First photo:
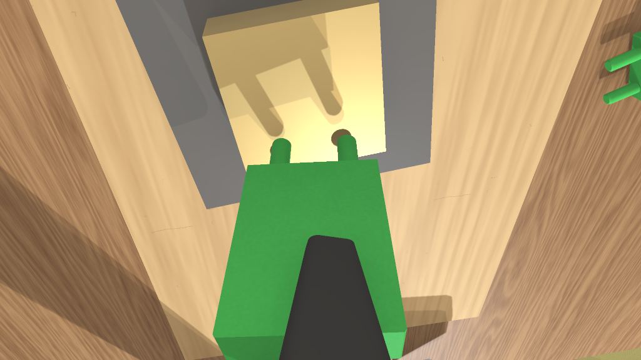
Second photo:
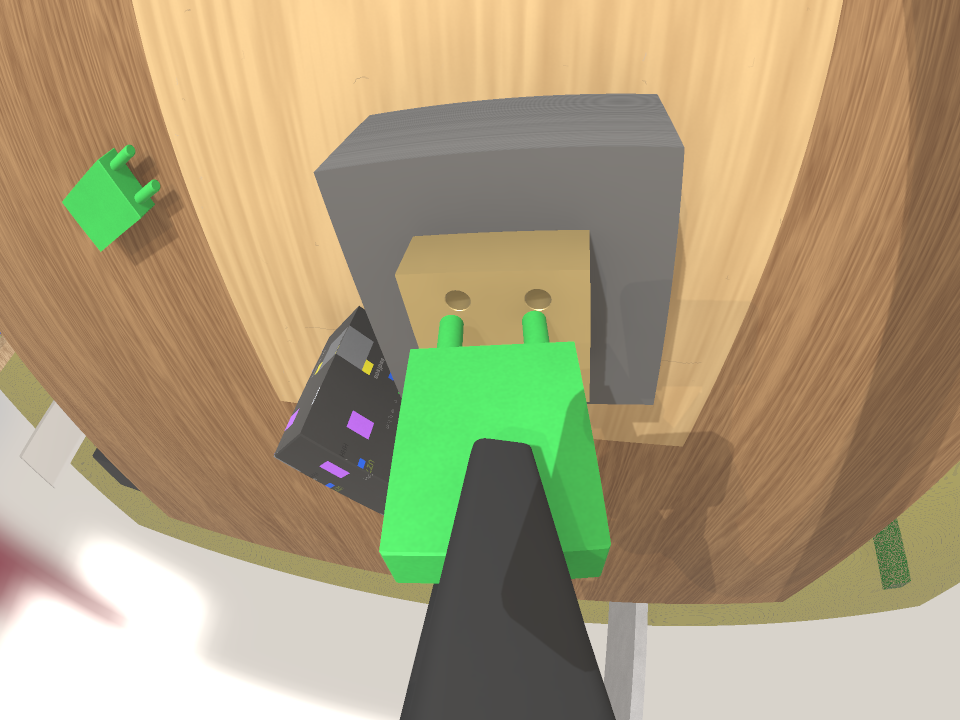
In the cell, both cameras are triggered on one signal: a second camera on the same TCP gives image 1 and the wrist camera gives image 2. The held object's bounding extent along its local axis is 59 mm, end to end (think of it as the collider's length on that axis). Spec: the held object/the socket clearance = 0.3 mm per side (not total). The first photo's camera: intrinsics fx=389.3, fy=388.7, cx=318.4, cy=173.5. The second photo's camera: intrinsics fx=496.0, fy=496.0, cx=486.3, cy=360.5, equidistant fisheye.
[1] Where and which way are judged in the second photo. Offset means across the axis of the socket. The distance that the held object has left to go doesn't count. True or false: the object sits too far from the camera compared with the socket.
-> True

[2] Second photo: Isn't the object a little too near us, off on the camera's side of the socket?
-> No

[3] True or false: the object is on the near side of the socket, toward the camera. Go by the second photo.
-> False

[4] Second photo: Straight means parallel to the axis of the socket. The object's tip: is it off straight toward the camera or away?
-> Away, by 7°.

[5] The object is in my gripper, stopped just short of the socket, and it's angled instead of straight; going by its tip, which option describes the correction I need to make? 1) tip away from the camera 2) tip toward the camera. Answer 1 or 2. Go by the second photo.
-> 2

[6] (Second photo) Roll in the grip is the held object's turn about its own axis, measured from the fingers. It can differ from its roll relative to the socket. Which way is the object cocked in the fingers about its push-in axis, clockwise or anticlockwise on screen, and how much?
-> anticlockwise, 16°

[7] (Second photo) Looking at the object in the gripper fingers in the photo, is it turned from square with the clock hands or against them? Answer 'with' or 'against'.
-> against

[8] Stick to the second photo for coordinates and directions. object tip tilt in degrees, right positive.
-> -8

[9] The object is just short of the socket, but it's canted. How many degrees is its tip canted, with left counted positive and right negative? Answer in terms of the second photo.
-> +8°

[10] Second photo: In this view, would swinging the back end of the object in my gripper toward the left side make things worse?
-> No

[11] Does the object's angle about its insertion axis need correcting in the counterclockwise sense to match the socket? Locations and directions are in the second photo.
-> Yes.
